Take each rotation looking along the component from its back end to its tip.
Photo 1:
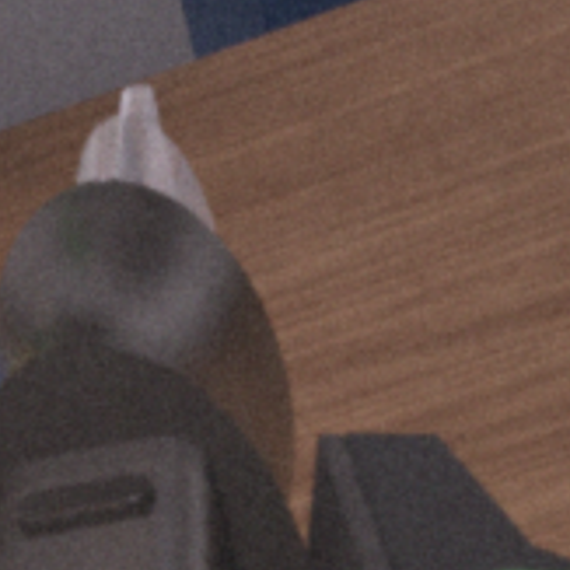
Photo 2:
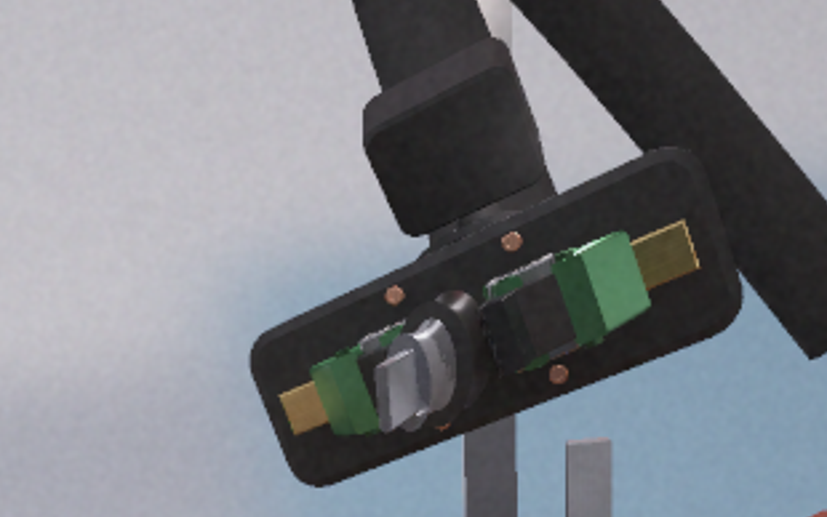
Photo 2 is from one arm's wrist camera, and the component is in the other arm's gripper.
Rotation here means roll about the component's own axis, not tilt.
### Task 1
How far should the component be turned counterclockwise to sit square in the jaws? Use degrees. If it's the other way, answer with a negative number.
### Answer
-15.7

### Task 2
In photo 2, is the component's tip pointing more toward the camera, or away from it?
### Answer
toward

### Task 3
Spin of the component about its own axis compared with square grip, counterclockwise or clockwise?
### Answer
counterclockwise
